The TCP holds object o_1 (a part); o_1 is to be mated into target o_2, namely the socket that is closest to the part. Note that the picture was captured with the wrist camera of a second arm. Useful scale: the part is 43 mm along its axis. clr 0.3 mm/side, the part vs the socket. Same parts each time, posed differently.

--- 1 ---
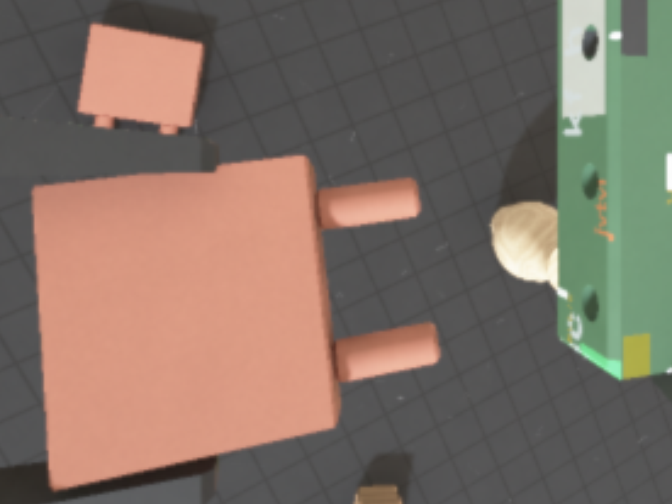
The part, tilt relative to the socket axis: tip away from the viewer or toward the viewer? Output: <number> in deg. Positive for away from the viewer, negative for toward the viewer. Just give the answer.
-8
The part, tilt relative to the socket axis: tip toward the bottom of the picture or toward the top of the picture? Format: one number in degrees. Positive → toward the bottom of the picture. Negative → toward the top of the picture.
-5
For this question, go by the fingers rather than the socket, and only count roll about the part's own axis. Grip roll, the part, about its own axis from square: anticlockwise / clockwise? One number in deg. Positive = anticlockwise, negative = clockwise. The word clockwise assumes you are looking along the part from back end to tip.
9
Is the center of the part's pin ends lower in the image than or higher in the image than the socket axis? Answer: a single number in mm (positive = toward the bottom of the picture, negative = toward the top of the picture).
2.0
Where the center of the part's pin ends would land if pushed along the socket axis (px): (609,254)

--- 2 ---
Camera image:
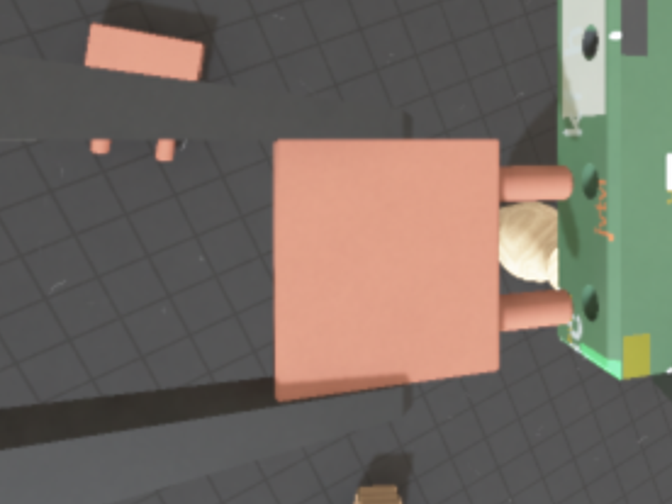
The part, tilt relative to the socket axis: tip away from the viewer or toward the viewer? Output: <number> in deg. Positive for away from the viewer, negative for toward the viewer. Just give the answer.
0
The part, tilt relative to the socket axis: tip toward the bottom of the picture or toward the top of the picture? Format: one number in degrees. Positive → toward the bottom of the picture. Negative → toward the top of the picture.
0
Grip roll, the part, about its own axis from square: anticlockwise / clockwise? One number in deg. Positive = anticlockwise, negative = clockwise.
0
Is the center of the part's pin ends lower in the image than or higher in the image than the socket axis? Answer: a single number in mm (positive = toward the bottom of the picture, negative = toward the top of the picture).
0.0
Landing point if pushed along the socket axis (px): (590,242)

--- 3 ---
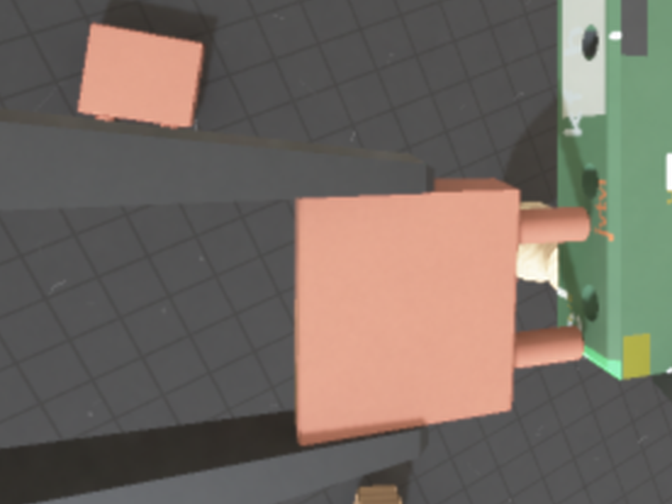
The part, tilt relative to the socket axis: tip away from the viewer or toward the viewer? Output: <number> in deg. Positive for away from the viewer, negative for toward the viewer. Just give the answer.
0
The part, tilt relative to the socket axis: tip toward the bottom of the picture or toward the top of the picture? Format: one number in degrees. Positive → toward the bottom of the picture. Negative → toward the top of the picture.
0
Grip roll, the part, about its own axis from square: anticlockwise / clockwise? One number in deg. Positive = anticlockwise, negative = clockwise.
0
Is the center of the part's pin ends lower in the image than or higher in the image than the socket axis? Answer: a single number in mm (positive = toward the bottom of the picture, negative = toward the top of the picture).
6.2
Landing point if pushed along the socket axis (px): (588,282)

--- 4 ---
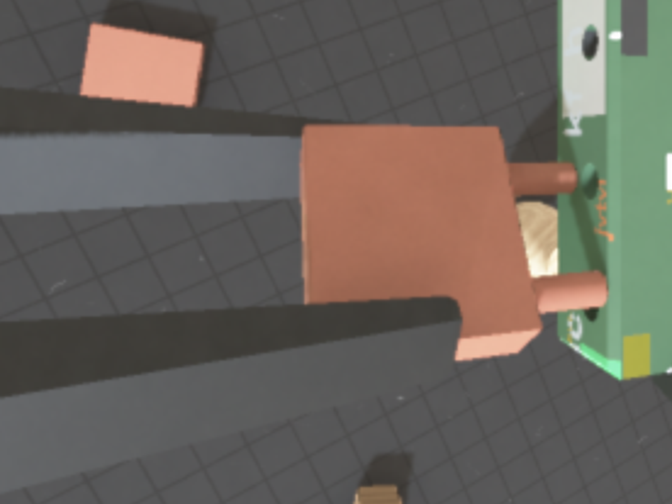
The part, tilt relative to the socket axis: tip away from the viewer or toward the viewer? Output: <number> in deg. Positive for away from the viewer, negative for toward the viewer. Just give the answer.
0
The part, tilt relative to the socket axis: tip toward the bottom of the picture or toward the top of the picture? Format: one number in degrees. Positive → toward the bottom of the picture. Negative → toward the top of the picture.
0
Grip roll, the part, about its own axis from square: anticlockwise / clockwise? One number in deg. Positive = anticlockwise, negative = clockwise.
-24
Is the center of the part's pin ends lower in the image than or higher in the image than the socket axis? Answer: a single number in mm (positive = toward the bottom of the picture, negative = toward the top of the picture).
-1.9
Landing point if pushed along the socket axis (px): (587,230)

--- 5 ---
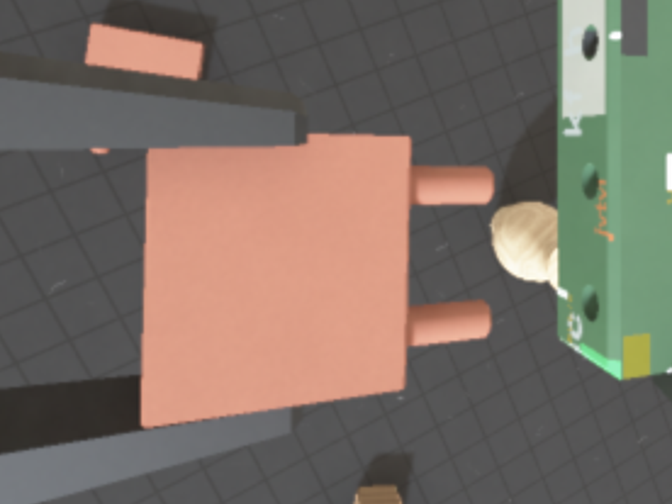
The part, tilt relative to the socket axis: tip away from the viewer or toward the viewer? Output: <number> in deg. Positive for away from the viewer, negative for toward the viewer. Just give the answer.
4
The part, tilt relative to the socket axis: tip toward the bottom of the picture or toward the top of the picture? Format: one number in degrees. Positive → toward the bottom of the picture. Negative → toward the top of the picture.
1
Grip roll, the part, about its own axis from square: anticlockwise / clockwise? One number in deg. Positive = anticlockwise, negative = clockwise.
16
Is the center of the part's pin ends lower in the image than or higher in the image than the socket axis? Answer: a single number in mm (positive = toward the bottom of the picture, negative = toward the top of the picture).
0.3
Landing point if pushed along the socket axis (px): (596,243)

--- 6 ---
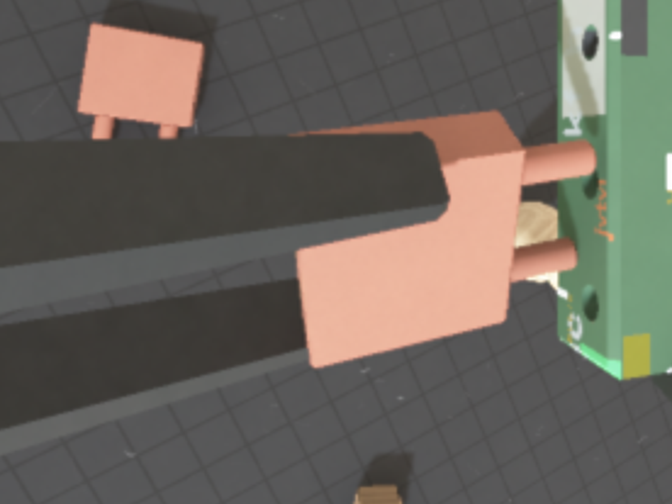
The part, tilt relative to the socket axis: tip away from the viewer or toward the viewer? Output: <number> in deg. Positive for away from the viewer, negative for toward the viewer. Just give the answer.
-1
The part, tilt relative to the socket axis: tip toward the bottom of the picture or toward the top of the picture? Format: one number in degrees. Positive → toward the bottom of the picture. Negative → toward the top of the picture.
-7
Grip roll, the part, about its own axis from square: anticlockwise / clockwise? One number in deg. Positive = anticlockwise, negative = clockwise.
23
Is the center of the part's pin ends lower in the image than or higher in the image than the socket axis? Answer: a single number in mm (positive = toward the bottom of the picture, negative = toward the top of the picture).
-5.7
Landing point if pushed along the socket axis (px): (588,206)

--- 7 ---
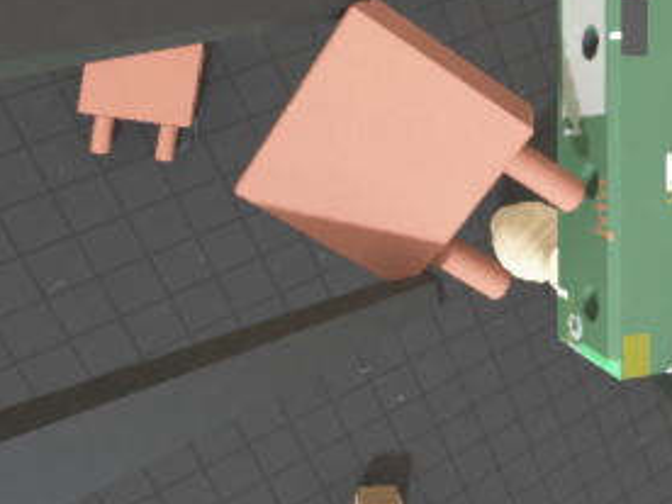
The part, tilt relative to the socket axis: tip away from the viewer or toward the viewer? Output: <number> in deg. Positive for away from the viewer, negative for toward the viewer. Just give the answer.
0
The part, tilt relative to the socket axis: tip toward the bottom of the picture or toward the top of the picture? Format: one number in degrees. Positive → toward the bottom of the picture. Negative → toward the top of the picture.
34
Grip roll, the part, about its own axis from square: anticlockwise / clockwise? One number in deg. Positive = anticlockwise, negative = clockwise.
-23
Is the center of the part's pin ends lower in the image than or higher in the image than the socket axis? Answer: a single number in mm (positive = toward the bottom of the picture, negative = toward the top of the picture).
-0.3
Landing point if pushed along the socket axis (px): (582,240)

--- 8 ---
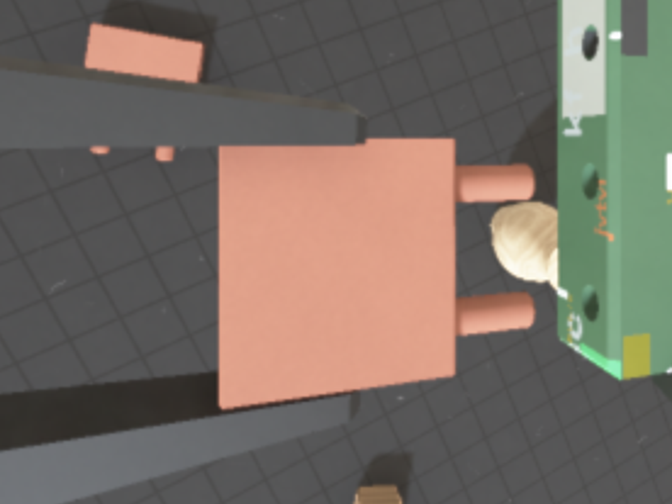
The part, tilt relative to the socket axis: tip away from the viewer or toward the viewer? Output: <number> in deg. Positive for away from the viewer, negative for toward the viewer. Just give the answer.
0
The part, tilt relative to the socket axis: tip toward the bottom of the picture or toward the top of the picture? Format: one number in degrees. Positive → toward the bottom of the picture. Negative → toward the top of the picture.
0
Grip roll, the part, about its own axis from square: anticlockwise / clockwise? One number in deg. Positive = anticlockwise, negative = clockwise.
10
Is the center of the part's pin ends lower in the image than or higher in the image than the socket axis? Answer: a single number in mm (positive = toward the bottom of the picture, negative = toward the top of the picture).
-0.2
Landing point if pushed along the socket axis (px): (590,241)
